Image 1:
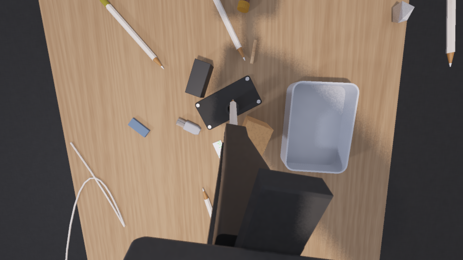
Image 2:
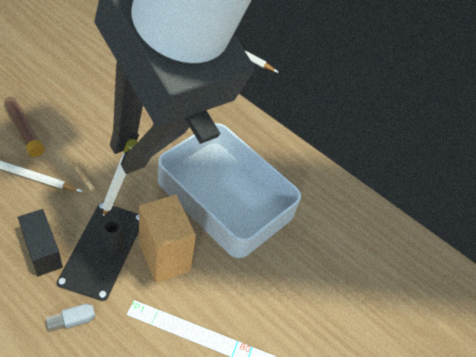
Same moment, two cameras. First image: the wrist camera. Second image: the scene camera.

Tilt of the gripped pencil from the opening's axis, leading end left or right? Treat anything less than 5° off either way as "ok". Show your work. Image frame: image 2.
Leading end at (103, 215)
50 mm back along its center line: (112, 194)
If it were straight, that would be at (100, 185)
The difference has a component of 10.7 px right
At about 1.12 px/mm, that's 10.7 / 1.12 = 9.6 mm
Its rear end leans asin(9.6 / 50) = 11° that way, so its leading end points left
Final answer: left
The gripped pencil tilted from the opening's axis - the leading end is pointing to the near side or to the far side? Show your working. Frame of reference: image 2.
Leading end at (103, 215)
50 mm back along its center line: (112, 194)
If it were straight, that would be at (100, 185)
The difference has a component of 8.6 px to the near side
At about 0.88 px/mm, that's 8.6 / 0.88 = 9.8 mm
Its rear end leans asin(9.8 / 50) = 11° that way, so its leading end points to the far side
Final answer: far side
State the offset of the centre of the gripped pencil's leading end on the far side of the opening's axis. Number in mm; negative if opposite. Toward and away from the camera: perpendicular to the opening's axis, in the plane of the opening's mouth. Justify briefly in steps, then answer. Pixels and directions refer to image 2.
Leading end at (103, 215), opening at (111, 226)
Gap along the axis ≈ 2.7 mm
Pushed straight in, it lands at (103, 216)
Its miss has a component of 10.5 px to the far side
Scale that way ≈ 0.85 px/mm
Offset = 10.5 / 0.85 = 12.4 mm
Final answer: 12.4
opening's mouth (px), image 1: (232, 109)
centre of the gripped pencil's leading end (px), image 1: (232, 99)
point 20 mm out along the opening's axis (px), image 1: (231, 109)
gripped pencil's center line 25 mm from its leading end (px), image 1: (232, 104)
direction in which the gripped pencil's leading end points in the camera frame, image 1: [0.00, -0.43, 0.90]
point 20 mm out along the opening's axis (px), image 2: (111, 215)
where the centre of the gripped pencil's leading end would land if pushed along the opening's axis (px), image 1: (232, 99)
